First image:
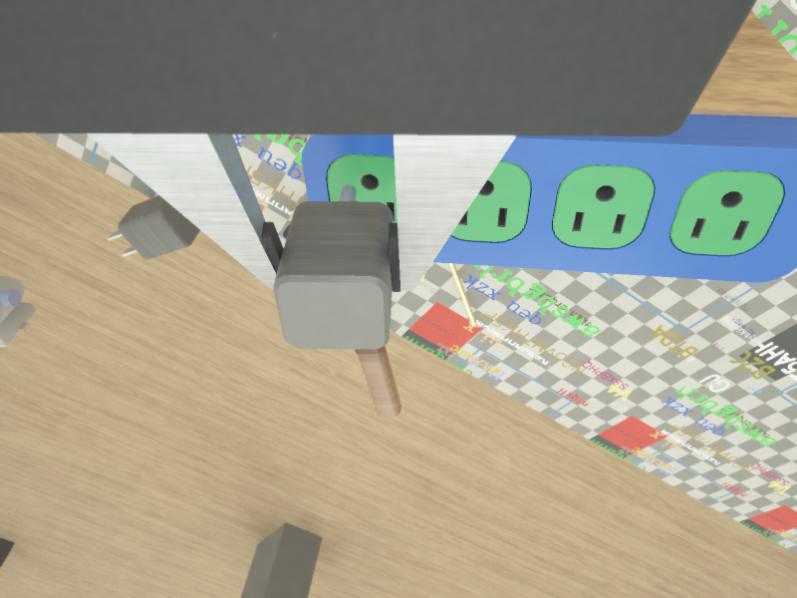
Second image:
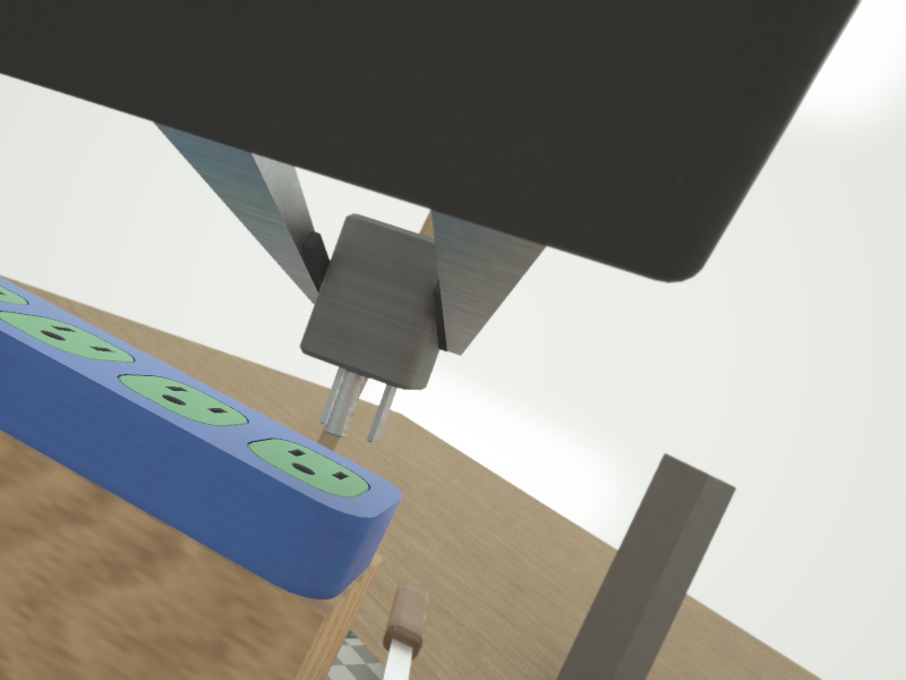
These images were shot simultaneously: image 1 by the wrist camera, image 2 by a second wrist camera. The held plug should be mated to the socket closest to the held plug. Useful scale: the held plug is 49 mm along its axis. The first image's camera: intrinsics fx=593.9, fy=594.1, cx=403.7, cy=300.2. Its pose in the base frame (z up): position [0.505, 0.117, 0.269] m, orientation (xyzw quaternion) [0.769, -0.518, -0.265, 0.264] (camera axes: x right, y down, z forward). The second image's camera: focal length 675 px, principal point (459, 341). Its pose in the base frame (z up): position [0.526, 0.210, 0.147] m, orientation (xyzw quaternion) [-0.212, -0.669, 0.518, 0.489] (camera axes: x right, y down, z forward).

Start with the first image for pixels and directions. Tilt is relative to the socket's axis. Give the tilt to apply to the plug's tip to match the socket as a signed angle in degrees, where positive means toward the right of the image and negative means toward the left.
+6°
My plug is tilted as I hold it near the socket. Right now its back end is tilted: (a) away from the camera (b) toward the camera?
b
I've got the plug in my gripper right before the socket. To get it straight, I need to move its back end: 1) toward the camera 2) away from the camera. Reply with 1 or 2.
2
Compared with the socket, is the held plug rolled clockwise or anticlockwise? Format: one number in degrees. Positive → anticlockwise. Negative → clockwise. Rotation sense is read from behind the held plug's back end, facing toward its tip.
-1
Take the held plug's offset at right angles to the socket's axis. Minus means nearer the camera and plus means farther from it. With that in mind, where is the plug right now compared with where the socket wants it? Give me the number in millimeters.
-2.2 mm
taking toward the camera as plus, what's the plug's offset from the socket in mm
+2.2 mm
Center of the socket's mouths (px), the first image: (371, 197)
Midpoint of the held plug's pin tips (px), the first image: (350, 206)
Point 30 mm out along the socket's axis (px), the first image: (353, 254)
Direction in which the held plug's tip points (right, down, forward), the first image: [0.02, -0.68, 0.73]
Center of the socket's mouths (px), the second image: (311, 466)
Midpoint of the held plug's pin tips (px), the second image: (342, 433)
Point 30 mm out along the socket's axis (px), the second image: (365, 355)
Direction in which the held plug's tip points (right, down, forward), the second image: [-0.33, 0.94, -0.02]
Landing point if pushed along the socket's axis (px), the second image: (321, 476)
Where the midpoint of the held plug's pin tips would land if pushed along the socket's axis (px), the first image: (357, 187)
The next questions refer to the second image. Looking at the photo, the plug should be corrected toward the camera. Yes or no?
No
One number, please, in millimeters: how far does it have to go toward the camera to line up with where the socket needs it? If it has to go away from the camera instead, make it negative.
-4.8 mm
